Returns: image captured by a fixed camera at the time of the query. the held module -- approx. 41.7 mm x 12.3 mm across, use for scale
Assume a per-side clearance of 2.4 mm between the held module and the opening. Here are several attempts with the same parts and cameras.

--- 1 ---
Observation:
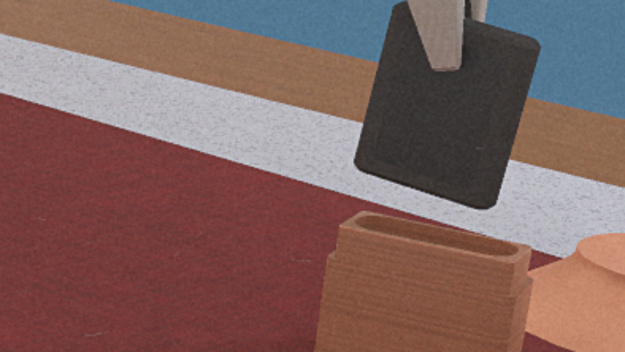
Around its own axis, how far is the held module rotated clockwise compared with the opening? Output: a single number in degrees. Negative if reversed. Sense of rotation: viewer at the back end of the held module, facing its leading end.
0
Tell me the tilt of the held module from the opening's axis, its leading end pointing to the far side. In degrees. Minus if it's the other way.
2
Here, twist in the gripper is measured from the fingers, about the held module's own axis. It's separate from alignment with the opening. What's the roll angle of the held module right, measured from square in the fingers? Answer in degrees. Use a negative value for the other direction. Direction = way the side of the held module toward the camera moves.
0
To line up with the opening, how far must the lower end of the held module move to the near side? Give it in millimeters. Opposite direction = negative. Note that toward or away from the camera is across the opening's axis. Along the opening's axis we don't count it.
7
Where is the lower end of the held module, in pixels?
(423, 187)

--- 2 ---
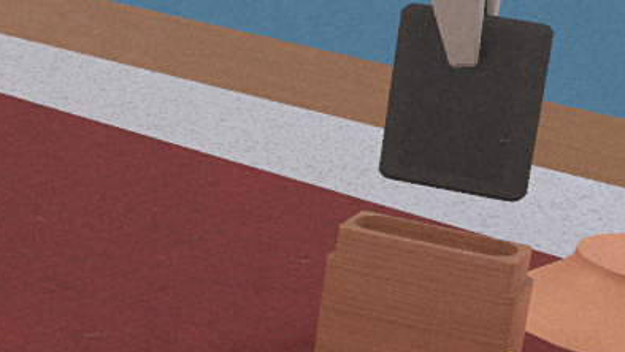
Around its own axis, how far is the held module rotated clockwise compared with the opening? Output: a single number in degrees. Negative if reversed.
-2
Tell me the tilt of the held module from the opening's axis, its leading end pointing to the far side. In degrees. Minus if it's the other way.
0
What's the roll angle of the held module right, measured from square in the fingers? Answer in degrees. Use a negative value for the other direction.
-2
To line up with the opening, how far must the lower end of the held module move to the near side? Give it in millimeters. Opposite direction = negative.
6
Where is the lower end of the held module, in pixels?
(451, 187)

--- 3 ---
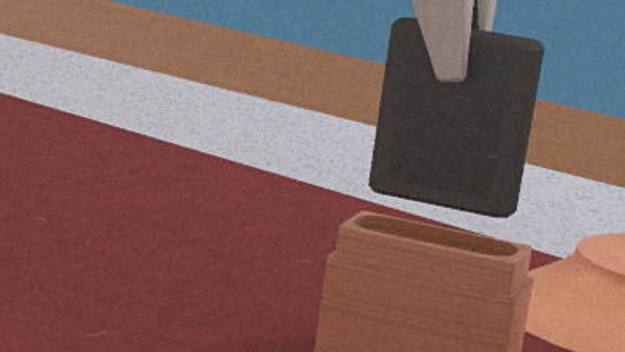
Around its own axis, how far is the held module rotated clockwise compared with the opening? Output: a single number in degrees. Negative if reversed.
0
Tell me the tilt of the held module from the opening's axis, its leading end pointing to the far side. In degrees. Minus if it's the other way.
0
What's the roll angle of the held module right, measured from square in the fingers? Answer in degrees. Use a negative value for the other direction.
0
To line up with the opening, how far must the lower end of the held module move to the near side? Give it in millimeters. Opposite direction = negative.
0
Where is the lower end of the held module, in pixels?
(441, 202)

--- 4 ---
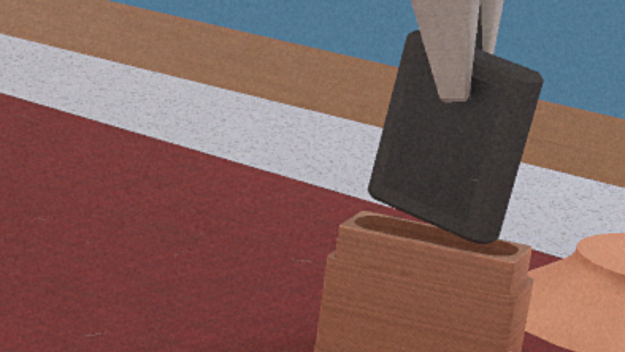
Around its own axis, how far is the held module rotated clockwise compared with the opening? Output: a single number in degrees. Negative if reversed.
18
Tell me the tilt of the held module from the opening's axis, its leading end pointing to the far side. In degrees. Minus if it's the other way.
2
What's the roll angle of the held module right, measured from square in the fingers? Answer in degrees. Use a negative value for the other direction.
-19
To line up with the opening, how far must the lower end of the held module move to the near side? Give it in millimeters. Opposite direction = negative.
0
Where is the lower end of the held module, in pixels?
(430, 218)

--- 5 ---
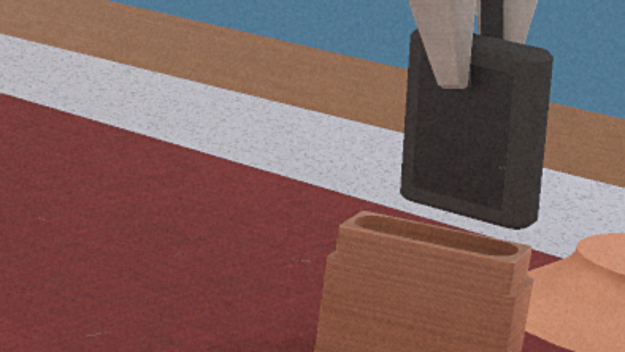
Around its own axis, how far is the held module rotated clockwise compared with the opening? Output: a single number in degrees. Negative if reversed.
18
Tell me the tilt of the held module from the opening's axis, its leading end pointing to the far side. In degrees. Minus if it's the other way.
5
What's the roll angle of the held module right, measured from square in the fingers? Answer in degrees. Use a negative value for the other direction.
4
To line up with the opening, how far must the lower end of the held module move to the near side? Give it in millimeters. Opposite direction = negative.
-2
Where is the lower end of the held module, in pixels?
(467, 210)

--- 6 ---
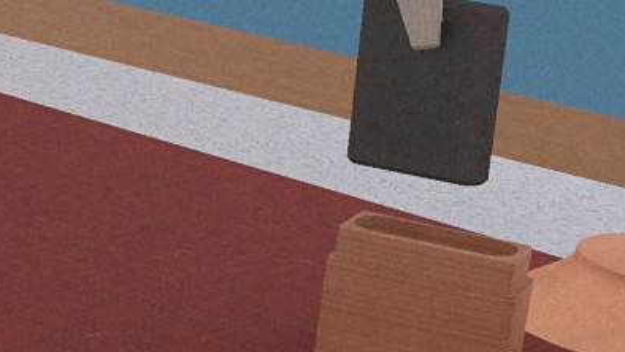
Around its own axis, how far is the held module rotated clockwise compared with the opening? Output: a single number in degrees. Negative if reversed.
12
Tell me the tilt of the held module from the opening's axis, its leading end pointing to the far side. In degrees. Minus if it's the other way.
-3
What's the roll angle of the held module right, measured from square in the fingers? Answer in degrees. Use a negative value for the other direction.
-21
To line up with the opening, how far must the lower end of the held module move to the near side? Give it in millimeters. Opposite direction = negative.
1
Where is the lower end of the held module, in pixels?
(415, 172)

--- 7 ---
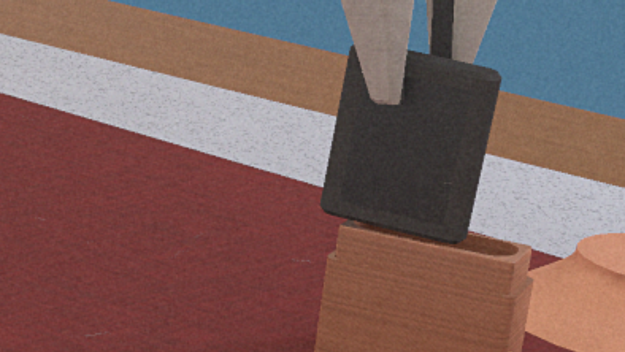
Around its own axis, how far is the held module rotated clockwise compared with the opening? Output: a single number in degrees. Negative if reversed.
-5
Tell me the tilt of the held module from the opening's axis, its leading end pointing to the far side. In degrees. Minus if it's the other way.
1
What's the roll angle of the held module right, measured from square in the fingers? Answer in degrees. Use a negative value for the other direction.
30
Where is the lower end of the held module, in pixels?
(392, 225)

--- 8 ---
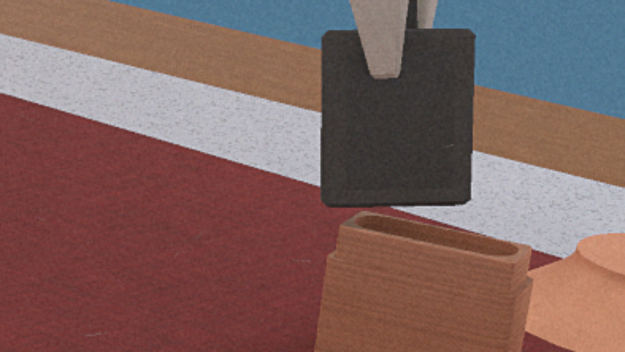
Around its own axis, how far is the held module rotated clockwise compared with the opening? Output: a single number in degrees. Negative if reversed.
-26
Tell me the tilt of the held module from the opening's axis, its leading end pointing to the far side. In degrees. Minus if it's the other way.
-5
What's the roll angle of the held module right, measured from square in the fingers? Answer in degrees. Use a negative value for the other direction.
25
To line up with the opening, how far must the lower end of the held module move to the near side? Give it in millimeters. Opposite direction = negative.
3
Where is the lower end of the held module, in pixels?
(395, 204)
